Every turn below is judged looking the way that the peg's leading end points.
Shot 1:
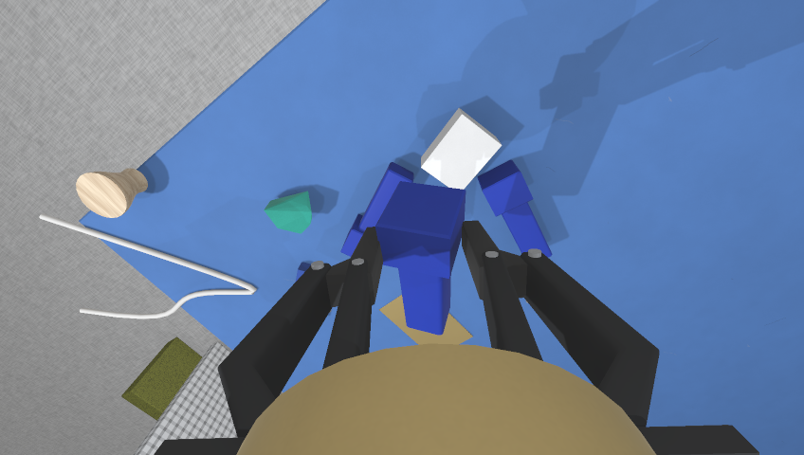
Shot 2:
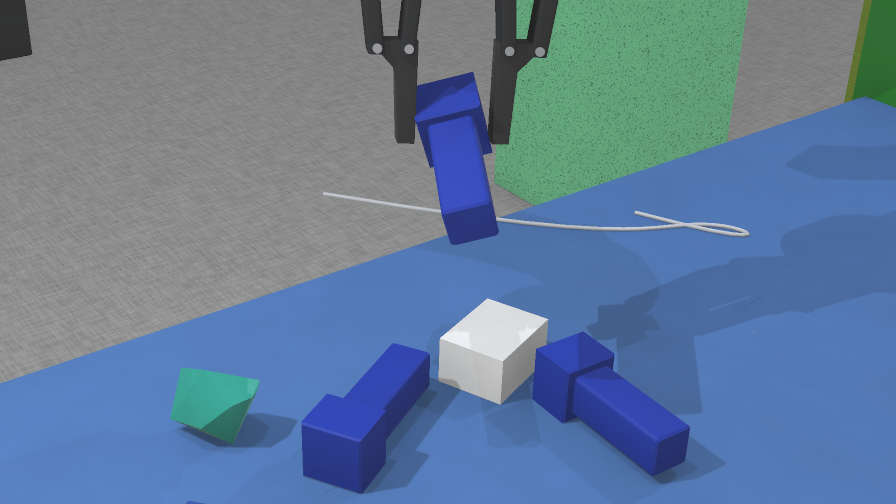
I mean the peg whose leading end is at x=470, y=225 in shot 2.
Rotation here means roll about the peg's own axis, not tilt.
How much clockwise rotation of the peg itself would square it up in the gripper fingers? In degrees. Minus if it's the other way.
-19

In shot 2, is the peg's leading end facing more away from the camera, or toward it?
toward

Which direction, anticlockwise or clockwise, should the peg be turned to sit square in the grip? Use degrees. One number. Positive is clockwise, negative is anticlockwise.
-19

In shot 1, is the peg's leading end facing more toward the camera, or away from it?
away
